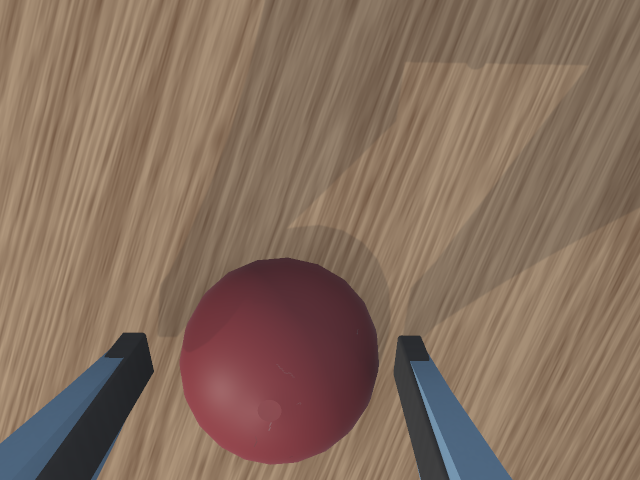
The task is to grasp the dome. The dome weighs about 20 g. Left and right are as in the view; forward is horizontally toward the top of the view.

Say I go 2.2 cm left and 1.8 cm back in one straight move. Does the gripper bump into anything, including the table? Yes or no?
Yes
